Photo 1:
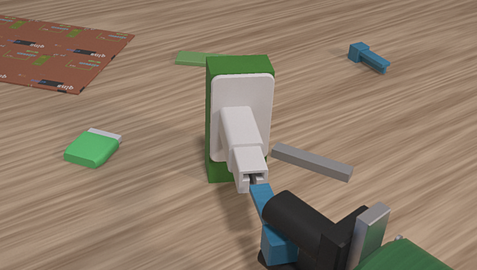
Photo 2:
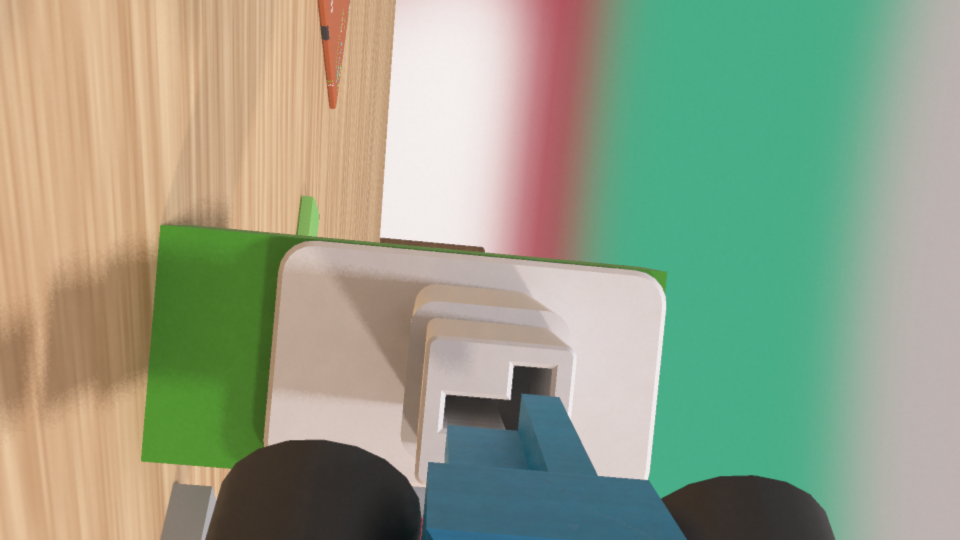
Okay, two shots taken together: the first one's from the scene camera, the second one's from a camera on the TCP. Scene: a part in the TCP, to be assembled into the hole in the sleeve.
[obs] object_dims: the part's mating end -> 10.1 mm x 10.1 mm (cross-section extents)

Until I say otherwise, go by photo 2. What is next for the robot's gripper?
Swing the part's rear end 4 deg toward the top of the picture, pivoting on its tip. Shift the part 1.2 mm toward the top of the picture. Then slide it straight in.
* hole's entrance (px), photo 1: (253, 181)
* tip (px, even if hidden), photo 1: (258, 191)
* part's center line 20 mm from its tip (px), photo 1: (269, 218)
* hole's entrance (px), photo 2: (496, 416)
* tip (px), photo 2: (499, 443)
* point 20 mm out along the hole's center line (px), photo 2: (511, 461)
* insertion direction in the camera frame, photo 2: [-0.05, -0.04, 1.00]
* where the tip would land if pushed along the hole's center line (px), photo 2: (494, 428)
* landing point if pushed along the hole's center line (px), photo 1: (255, 181)
